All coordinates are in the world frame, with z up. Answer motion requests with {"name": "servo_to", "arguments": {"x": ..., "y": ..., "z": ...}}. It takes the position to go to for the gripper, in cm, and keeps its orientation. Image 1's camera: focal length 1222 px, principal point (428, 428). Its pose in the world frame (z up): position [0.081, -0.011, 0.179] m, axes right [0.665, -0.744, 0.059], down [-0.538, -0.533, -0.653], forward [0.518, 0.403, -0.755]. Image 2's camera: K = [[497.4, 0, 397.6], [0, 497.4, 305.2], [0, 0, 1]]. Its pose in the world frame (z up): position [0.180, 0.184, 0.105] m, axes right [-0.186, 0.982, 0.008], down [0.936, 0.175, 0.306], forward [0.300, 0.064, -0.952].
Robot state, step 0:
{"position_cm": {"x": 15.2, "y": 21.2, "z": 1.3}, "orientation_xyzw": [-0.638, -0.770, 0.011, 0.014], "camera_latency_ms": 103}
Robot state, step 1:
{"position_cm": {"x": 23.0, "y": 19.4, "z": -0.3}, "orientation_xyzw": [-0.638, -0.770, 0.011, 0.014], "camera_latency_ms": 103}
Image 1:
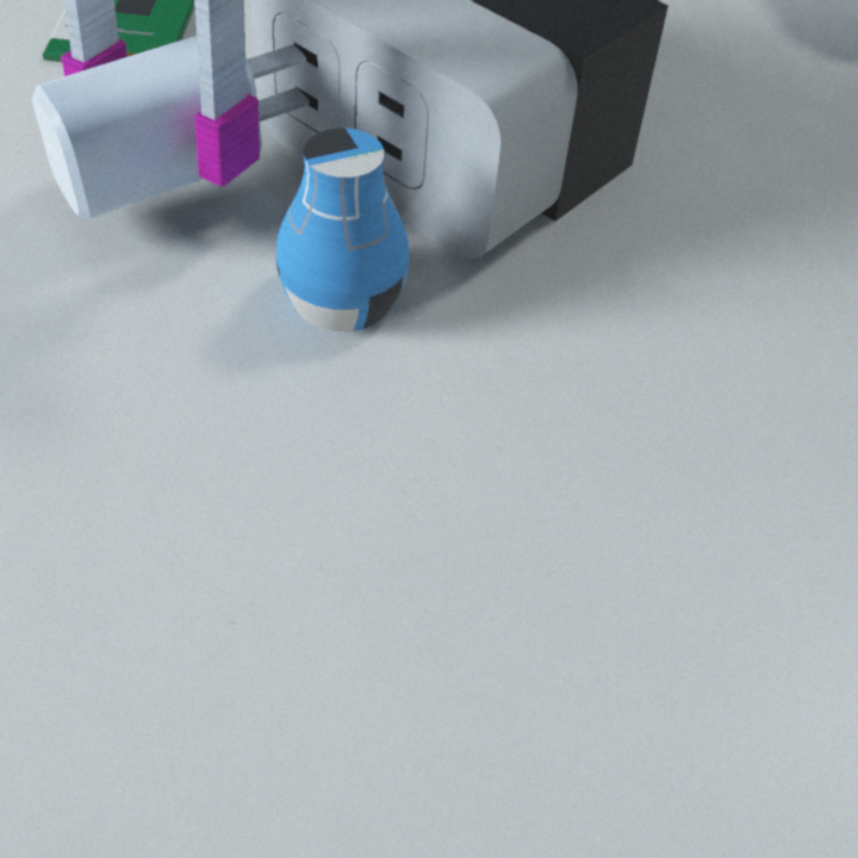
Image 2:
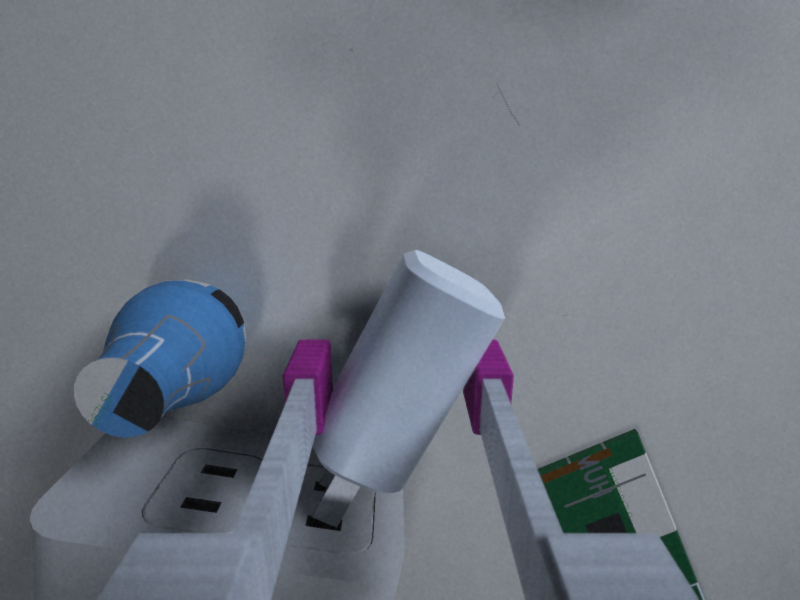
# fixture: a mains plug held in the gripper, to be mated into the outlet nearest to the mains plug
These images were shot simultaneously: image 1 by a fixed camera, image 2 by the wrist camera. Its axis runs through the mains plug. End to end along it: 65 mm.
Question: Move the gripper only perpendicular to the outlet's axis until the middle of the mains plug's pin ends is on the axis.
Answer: {"name": "servo_to", "arguments": {"x": 23.0, "y": 19.4, "z": -0.4}}
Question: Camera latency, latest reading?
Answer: 103 ms
